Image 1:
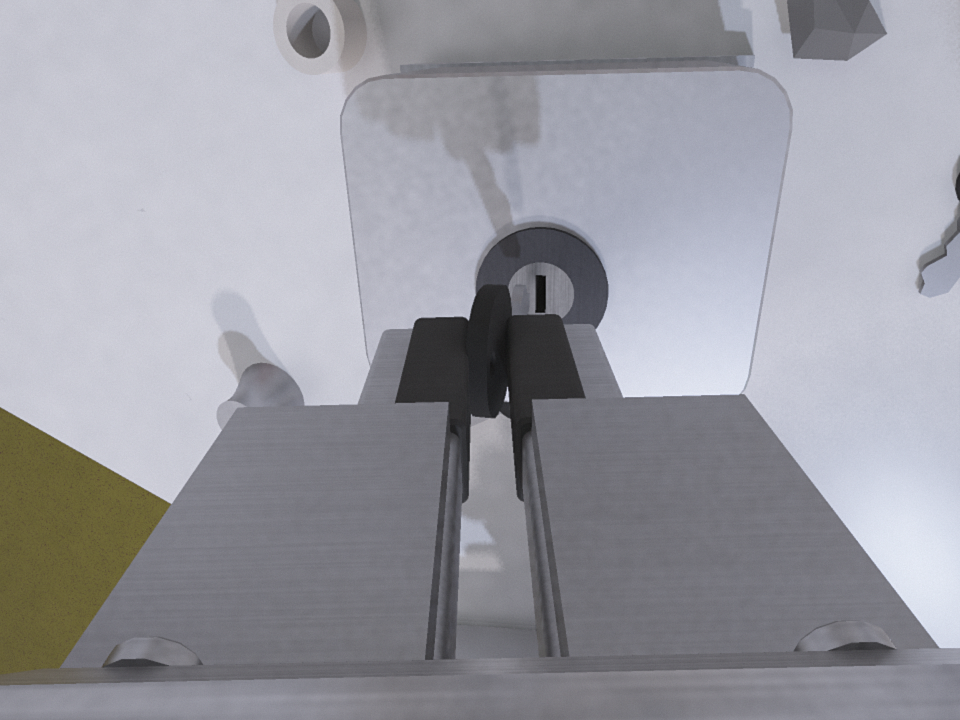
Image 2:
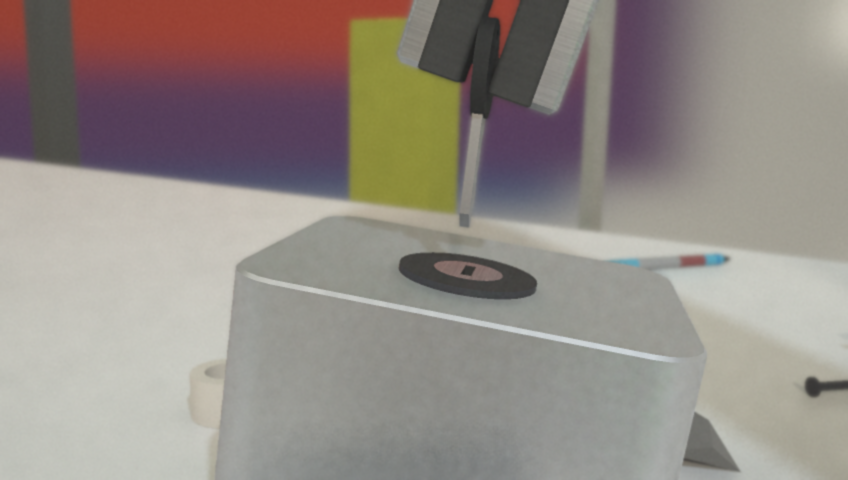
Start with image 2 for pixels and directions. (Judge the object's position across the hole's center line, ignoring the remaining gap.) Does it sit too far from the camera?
Yes.
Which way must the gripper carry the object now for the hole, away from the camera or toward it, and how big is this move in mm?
Toward the camera, 2.2 mm.
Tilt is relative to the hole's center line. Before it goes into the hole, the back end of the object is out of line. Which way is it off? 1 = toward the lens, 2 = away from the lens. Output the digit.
2
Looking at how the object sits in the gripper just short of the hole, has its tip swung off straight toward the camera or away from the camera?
Its tip has swung 7° toward the camera.
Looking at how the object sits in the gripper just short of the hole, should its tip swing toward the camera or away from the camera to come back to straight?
Its tip should swing 7° away from the camera.
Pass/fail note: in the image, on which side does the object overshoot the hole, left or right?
Left
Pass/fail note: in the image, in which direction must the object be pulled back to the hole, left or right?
Right
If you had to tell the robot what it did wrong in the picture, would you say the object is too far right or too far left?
I'd say it's too far left.
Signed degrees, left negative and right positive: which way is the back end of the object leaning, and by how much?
-2°
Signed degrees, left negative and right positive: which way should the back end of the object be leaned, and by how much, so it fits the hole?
+2°
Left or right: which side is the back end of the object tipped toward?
Left
